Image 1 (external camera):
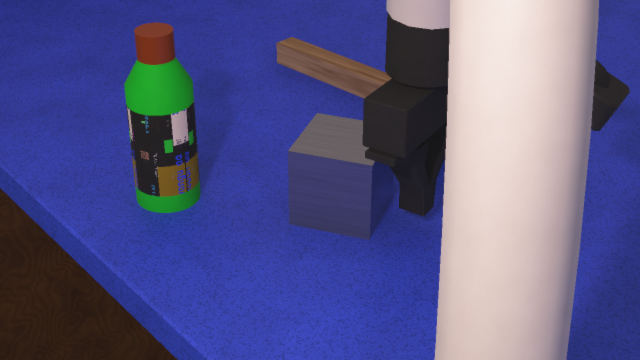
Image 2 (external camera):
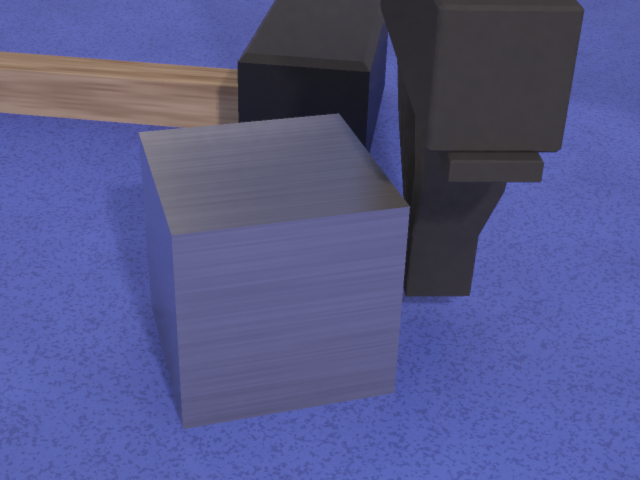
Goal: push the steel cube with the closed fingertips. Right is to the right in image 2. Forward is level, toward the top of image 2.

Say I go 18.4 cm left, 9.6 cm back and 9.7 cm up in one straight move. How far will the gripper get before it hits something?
About 1.0 cm
